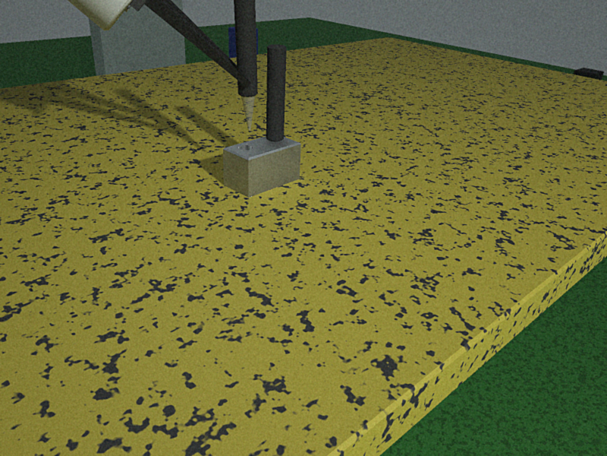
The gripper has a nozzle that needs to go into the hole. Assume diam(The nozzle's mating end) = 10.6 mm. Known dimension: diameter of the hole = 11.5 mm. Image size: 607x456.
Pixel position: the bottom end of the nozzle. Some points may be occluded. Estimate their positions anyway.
[249, 129]
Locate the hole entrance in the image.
[245, 147]
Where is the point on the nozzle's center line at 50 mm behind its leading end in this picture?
[246, 65]
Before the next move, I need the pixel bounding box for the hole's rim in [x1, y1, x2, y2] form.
[238, 145, 252, 150]
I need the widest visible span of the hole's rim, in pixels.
14 px
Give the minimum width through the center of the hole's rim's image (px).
5 px
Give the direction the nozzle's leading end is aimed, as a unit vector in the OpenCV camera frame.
[-0.02, 0.86, 0.51]
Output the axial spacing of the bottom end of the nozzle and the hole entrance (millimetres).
15 mm
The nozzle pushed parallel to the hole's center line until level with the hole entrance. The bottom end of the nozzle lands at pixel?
[249, 147]
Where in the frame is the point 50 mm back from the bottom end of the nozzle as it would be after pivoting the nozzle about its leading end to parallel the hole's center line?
[249, 65]
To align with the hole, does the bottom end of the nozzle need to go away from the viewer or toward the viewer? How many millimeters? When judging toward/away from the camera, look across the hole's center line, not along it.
Can't tell exactly from this view: probably between 3 mm toward and 8 mm away. A closer look or another angle would help.
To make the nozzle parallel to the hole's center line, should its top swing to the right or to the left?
right
